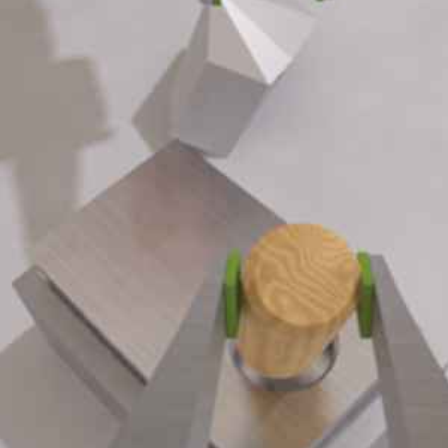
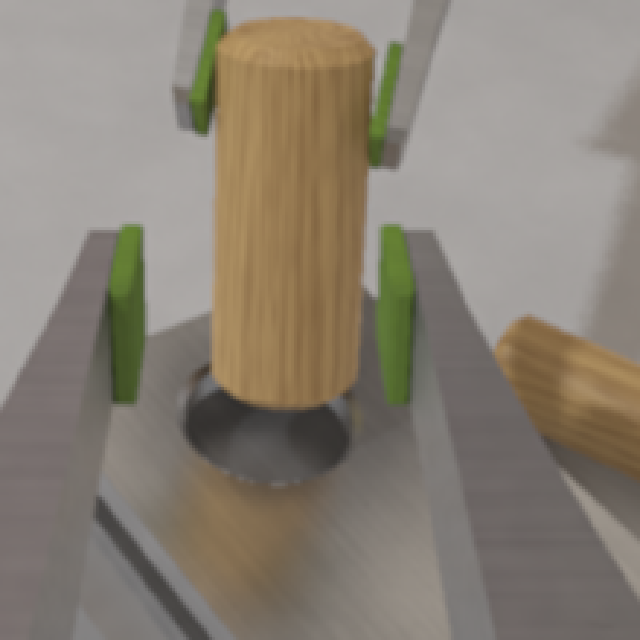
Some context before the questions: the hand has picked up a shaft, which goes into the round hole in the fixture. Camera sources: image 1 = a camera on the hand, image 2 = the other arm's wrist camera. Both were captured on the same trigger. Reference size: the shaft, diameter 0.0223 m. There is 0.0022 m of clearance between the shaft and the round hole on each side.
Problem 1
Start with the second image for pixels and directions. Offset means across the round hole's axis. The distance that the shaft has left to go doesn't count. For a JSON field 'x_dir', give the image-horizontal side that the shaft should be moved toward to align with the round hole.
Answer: left
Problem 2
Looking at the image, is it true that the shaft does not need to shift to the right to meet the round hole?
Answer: Yes
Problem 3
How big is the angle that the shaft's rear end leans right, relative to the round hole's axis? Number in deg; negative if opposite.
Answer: -5
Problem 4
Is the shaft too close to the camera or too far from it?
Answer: Too far
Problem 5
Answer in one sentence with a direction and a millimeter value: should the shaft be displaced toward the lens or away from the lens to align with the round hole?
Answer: It should be displaced 1.3 mm toward the lens.
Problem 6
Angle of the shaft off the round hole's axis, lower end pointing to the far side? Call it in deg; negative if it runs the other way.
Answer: -16
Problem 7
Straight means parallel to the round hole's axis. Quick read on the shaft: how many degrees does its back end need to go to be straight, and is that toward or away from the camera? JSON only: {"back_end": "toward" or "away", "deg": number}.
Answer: {"back_end": "toward", "deg": 16}
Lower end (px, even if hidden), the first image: (278, 336)
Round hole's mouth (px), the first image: (284, 342)
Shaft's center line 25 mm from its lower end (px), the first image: (288, 313)
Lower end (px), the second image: (283, 381)
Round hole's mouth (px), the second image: (269, 413)
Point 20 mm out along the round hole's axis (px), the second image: (283, 318)
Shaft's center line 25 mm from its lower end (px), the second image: (289, 230)
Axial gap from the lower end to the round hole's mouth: 6.2 mm
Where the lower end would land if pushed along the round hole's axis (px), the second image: (279, 409)
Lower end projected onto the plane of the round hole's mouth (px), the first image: (278, 346)
